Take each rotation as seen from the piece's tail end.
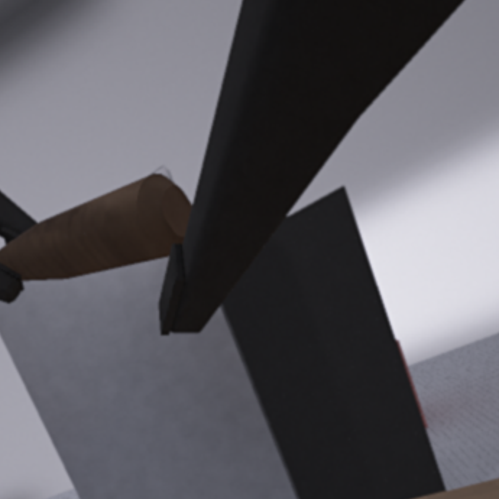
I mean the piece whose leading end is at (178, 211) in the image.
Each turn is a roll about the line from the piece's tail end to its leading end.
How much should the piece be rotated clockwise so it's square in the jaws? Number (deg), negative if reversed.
-4

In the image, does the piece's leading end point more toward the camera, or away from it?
toward
